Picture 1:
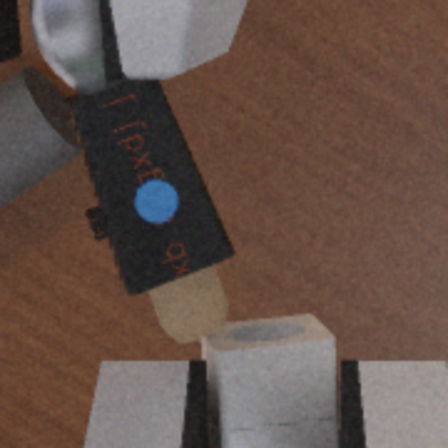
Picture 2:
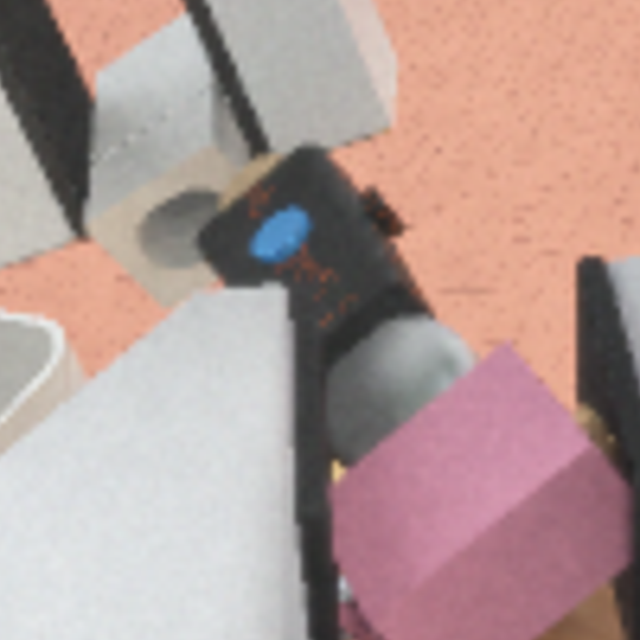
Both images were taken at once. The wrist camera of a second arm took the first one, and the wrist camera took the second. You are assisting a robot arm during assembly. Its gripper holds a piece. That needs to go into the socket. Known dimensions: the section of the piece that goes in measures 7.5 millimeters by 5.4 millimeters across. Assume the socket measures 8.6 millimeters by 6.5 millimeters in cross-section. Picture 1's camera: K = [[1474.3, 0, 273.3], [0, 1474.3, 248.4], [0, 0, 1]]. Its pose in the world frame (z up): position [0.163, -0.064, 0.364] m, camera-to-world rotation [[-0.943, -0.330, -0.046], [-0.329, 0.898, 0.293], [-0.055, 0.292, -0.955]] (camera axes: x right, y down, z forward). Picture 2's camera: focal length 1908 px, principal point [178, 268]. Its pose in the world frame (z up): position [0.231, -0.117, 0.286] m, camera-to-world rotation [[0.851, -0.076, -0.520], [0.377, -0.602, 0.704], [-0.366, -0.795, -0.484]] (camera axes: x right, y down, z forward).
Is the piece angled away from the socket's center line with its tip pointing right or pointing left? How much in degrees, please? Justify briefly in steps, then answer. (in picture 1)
Tip at [201, 332]
30 mm back along its center line: [102, 66]
If it were straight, that would be at [182, 49]
The difference has a component of 80.6 px left
At about 9.86 px/mm, that's 80.6 / 9.86 = 8.2 mm
Its back end leans asin(8.2 / 30) = 16° that way, so its tip points right
So: Right, 16°
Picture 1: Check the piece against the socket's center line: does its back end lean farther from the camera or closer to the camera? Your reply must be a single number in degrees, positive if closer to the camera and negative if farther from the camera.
+2
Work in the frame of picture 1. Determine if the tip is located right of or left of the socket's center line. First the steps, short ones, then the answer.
Tip at [201, 332], socket at [266, 332]
Gap along the axis ≈ 0.9 mm
Pushed straight in, it lands at [201, 340]
Its miss has a component of 64.5 px left
Scale that way ≈ 9.33 px/mm
Offset = 64.5 / 9.33 = 6.9 mm
So: Left
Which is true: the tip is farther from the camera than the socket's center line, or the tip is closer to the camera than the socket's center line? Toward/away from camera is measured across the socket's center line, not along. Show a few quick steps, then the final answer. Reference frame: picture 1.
Picture 1: tip at [201, 332], socket at [266, 332]
Picture 2: tip at [257, 186], socket at [188, 229]
Let g be the gap along the axis, d the offset away from picture 1's camera, and s the offset to the right in picture 1
s ≈ -6.9 mm
In picture 1 it looks 0.4 mm out along the axis: 0.96 g + 0.28 d + 0.01 s = 0.4
In picture 2 it looks -3.3 mm out along the axis: 0.57 g + 0.74 d + 0.37 s = -3.3
Solving: g = 1.0 mm, d = -1.8 mm
So: Closer
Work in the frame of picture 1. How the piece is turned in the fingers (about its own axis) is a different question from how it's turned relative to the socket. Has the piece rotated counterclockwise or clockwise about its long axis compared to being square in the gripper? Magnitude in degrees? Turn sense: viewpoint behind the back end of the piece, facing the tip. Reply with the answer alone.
Counterclockwise, 33°
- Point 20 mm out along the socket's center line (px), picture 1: [255, 148]
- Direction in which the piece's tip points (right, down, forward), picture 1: [0.32, 0.91, 0.26]
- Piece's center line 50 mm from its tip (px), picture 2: [498, 545]
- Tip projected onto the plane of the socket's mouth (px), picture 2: [257, 179]
